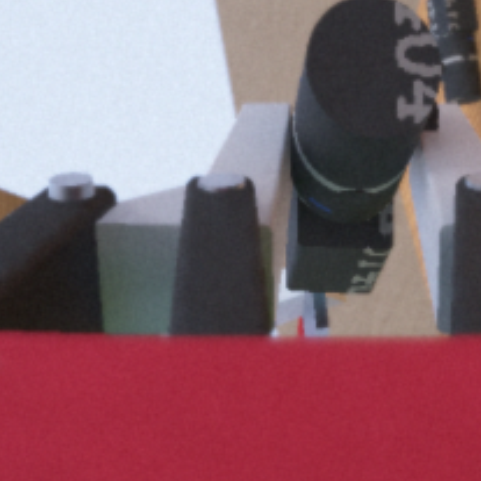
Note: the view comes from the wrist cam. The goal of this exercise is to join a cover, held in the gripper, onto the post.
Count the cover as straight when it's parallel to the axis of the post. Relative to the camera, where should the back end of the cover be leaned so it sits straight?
Away from the camera
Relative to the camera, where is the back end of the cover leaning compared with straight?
Toward the camera
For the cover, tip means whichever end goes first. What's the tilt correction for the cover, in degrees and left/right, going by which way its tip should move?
4° right
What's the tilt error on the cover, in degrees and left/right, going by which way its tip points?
4° left
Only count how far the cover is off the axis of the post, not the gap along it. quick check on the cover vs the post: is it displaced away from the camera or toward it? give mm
toward the camera, 1.9 mm
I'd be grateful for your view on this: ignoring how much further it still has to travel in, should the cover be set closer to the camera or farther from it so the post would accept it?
farther
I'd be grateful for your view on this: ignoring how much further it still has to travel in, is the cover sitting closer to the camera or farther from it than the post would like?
closer
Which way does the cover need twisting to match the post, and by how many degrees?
Counterclockwise, 6°
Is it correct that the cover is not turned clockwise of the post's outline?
No
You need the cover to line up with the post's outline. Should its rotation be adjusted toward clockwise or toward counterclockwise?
It should be adjusted toward counterclockwise.
